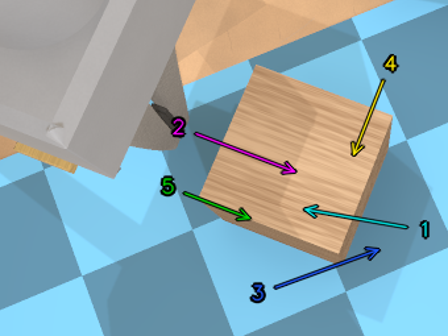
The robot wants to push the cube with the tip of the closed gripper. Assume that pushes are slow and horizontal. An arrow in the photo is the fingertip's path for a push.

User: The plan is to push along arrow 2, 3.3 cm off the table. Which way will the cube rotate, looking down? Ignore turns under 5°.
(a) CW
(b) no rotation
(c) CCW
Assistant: b
